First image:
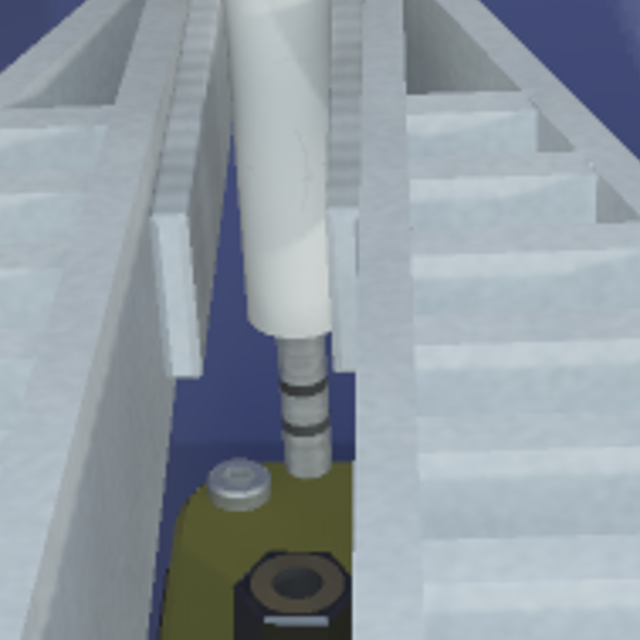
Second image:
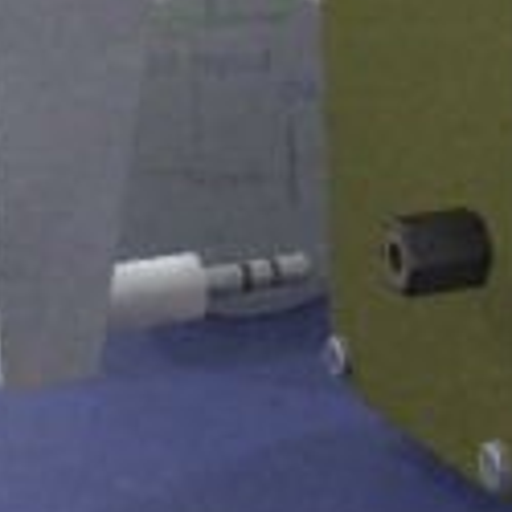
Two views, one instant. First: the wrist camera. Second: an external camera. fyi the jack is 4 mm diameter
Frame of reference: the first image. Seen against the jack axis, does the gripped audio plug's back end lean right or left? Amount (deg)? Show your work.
Leading end at (309, 469)
30 mm back along its center line: (285, 110)
If it were straight, that would be at (306, 109)
The difference has a component of 20.8 px left
At about 14.72 px/mm, that's 20.8 / 14.72 = 1.4 mm
Its back end leans asin(1.4 / 30) = 3° that way, so its leading end points right
Answer: 3° left

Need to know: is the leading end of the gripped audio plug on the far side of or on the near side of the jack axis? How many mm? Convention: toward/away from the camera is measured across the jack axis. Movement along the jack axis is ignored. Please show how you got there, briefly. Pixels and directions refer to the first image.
The first image: leading end at (309, 469), jack at (297, 583)
The second image: leading end at (307, 268), jack at (395, 258)
Let g be the gap along the axis, d the offset away from the first image's camera, and s the offset to the right in the first image
s ≈ 1.0 mm
In the first image it looks 8.3 mm out along the axis: 0.78 g + 0.63 d = 8.3
In the second image it looks -0.3 mm across the axis (down is positive): 0.96 d - 0.26 s = -0.3
Solving: g = 10.7 mm, d = 0.0 mm
Answer: 0.0 mm

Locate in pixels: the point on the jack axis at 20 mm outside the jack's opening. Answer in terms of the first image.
(295, 365)

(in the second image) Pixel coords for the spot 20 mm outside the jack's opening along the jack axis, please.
(235, 281)

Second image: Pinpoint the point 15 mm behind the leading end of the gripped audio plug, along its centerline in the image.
(186, 287)

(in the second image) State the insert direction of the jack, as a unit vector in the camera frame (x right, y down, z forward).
[0.92, -0.10, 0.39]

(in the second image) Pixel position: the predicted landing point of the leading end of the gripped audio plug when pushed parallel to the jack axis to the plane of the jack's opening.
(392, 256)

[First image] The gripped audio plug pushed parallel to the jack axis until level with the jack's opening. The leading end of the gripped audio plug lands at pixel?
(309, 583)

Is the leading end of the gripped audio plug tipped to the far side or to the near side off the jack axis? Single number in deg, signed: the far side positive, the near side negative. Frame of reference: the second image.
3

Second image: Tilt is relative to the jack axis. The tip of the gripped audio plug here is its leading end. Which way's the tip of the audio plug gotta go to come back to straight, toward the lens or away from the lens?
Toward
